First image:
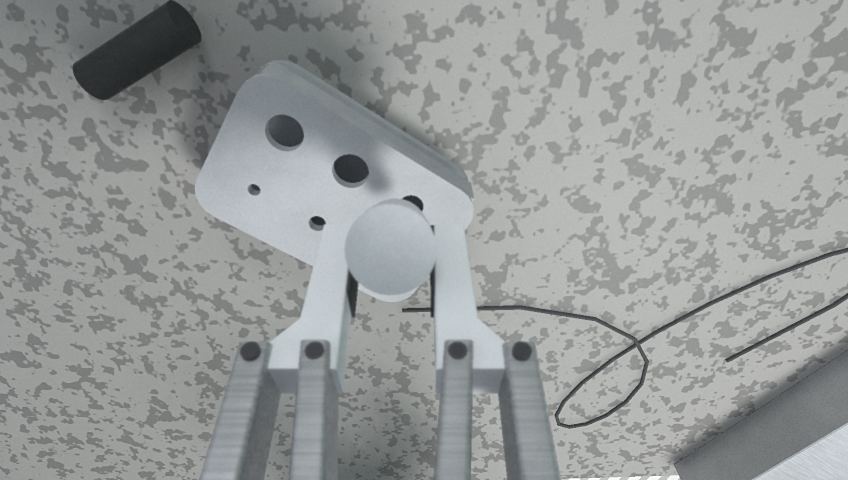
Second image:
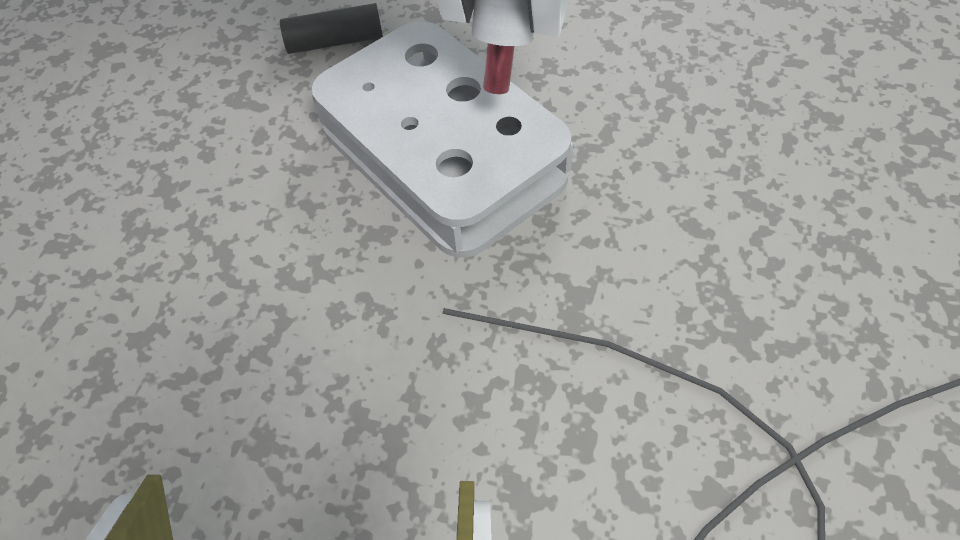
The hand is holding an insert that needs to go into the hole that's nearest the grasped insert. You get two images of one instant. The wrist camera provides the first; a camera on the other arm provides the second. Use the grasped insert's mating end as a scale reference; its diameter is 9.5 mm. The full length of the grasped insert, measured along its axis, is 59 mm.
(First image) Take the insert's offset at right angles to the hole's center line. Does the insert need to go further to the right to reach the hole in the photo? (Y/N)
Y
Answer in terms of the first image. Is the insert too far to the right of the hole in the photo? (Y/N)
N
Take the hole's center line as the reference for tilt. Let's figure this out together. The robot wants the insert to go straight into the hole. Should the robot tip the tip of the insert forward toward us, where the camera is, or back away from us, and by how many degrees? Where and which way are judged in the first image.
Forward toward us, 24.5 degrees.
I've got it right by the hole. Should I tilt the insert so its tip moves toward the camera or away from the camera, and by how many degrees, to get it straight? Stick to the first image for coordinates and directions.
Tip toward the camera, 24.5°
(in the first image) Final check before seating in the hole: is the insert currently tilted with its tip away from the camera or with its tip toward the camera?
It is tilted with its tip 24.5° away from the camera.
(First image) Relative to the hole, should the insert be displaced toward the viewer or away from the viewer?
Away from the viewer
